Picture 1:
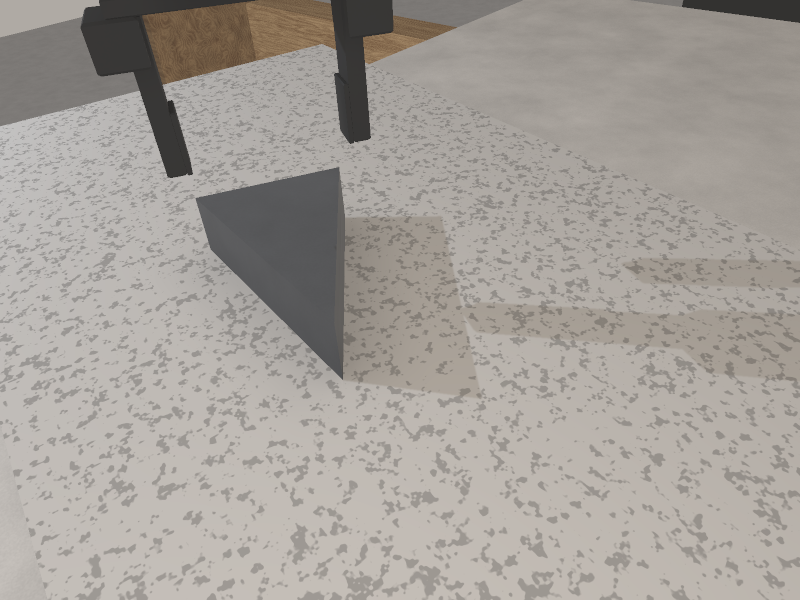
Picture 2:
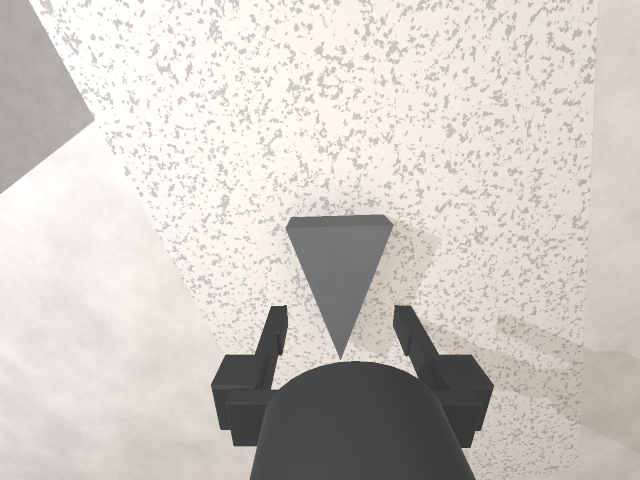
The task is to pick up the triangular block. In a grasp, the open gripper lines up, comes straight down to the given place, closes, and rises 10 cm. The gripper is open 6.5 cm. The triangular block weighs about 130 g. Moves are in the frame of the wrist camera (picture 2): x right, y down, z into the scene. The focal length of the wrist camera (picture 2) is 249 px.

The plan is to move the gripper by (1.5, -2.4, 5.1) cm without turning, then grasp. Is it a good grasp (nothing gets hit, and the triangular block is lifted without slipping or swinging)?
No

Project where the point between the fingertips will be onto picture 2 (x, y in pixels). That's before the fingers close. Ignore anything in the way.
(353, 266)

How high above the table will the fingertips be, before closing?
1.2 cm

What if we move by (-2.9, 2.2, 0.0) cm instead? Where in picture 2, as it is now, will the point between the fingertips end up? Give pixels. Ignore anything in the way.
(294, 351)

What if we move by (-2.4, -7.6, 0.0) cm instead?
(301, 191)
